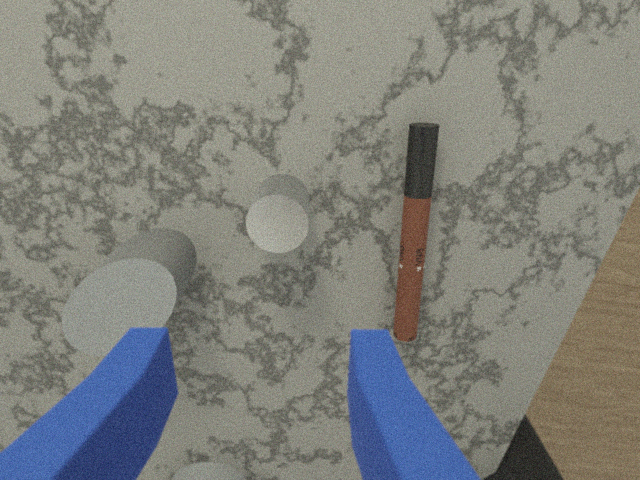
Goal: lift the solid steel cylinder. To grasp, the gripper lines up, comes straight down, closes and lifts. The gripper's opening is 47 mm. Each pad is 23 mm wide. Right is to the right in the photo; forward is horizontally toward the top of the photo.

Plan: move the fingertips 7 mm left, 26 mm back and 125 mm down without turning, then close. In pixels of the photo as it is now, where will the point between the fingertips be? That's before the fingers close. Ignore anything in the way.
(277, 249)

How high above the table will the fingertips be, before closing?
26 mm

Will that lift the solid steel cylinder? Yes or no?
No
